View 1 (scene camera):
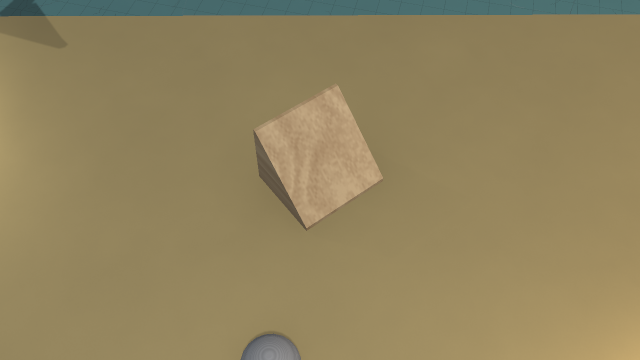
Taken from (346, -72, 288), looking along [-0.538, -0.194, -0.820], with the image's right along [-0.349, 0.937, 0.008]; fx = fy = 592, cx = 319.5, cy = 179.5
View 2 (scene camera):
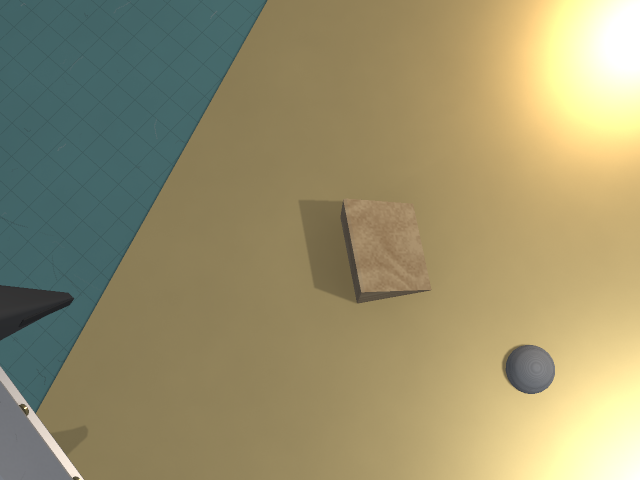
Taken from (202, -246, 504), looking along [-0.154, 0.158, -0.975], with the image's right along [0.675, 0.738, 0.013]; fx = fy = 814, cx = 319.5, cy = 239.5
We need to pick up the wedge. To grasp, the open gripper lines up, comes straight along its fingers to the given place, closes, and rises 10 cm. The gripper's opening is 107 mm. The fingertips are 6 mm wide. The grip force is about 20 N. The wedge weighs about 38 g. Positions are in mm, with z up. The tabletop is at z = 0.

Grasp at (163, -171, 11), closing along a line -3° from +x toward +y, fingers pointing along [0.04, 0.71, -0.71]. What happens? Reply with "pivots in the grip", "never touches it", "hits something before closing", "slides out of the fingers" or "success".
slides out of the fingers
